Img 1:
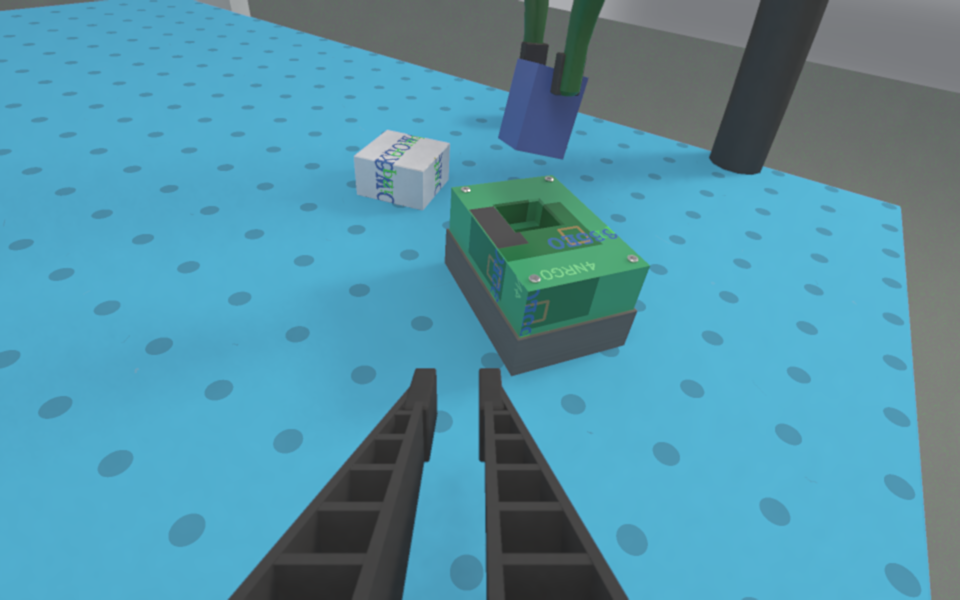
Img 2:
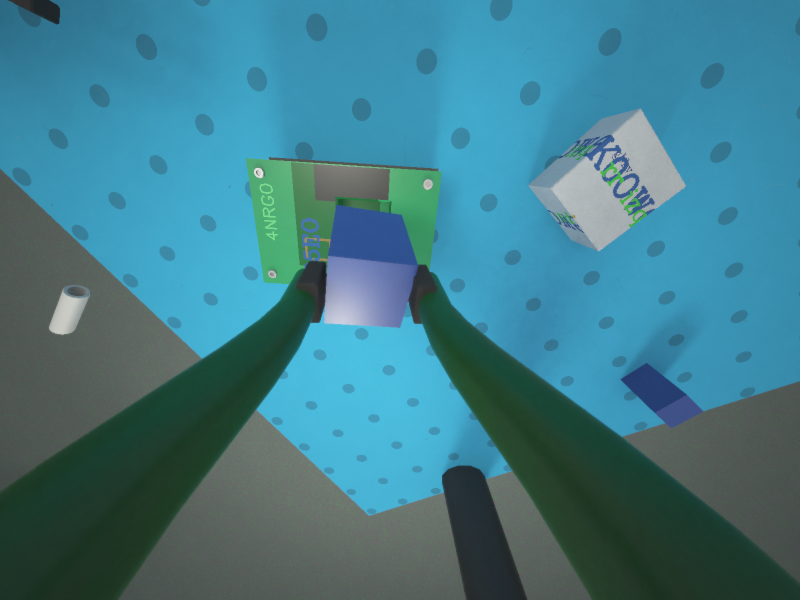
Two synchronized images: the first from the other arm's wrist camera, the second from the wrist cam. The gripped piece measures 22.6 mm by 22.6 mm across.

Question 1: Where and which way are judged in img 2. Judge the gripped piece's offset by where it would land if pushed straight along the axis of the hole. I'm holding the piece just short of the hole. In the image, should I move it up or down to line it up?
down
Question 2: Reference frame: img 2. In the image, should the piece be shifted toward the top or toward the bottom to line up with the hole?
Toward the bottom
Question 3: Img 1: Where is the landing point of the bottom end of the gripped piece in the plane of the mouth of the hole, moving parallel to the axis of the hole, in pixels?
[520, 209]
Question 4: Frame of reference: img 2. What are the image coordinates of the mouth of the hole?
[362, 227]
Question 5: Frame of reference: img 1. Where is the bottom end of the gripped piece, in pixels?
[529, 148]
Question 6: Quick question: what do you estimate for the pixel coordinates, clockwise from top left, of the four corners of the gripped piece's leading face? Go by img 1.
[497, 138], [541, 147], [563, 159], [515, 150]
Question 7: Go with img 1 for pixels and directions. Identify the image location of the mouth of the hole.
[528, 214]
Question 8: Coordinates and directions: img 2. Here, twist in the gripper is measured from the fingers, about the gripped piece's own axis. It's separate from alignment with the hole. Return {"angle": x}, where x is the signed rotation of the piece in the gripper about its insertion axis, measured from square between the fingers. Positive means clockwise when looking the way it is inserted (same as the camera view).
{"angle": 7}
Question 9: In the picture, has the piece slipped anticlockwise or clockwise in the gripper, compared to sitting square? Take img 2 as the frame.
clockwise
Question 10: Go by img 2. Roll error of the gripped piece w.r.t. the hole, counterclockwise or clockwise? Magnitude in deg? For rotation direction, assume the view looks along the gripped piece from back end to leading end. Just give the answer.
Clockwise, 7°
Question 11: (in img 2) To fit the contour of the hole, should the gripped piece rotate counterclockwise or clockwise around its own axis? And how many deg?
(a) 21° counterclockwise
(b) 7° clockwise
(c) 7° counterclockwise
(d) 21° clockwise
c
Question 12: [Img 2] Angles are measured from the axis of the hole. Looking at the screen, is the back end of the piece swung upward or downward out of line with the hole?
downward
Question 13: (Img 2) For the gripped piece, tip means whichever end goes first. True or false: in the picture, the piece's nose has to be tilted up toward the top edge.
False
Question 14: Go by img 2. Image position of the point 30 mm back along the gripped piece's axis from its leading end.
[368, 289]
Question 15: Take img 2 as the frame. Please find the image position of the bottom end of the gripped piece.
[365, 239]
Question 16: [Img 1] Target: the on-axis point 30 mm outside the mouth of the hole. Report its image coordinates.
[538, 154]
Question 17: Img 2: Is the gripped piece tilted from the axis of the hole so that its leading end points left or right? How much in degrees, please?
Left, 8°
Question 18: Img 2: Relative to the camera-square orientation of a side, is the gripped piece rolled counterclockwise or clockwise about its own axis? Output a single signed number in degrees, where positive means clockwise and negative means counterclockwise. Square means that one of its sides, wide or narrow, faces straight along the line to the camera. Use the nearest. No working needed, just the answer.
+10
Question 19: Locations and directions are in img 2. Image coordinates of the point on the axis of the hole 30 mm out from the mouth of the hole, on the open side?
[351, 242]
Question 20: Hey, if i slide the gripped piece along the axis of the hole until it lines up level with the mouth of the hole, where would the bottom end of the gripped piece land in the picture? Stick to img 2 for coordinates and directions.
[374, 224]
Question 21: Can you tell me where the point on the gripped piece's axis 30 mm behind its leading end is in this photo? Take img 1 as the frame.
[550, 75]
